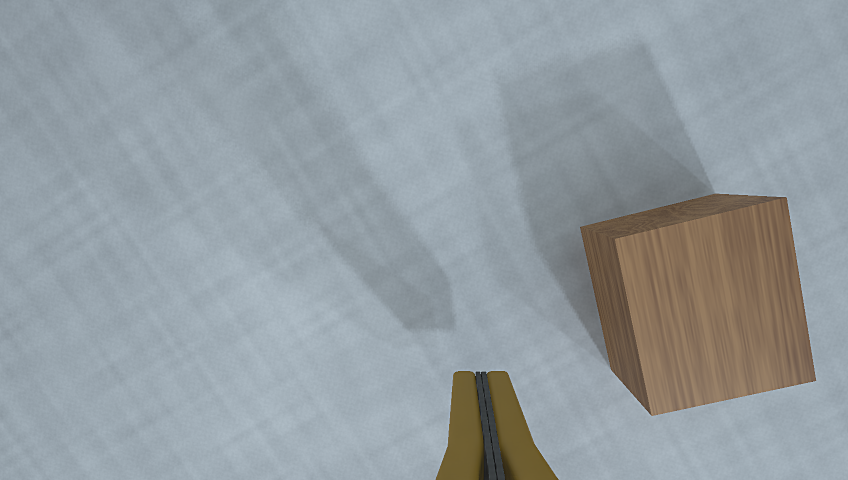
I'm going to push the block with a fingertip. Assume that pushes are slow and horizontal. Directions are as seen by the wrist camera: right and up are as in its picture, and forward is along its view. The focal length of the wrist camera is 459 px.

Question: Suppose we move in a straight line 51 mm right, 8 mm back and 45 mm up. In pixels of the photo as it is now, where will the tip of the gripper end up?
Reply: (668, 242)

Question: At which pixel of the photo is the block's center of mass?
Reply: (686, 296)

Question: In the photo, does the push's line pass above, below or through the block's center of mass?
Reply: Above it

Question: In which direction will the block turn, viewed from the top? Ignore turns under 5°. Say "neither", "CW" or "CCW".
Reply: CW
